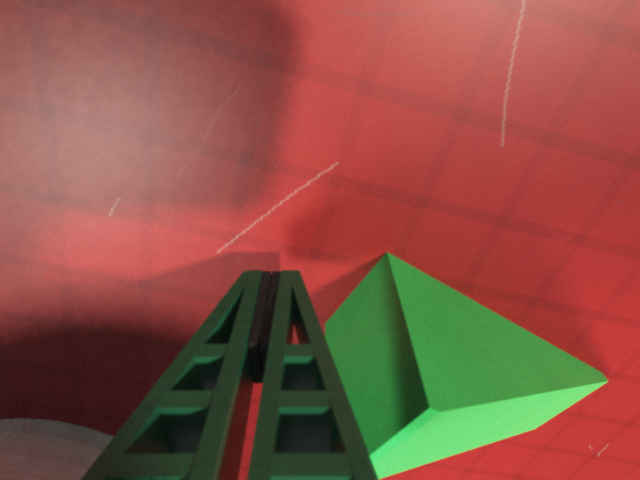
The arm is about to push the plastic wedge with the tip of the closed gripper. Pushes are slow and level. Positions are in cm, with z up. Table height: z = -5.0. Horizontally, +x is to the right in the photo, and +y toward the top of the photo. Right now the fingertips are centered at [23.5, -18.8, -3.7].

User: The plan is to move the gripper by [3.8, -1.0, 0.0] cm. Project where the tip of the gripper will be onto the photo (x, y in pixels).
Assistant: [441, 323]

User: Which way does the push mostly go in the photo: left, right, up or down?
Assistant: right

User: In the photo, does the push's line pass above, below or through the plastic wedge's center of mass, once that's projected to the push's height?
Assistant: Above it

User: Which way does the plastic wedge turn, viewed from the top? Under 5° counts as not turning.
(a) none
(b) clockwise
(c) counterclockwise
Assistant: b

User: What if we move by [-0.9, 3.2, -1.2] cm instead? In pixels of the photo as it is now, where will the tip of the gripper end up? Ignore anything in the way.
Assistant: [225, 125]

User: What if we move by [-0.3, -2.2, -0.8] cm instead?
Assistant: [269, 335]

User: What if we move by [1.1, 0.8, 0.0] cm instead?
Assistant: [322, 256]

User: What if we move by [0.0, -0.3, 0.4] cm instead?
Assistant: [272, 310]
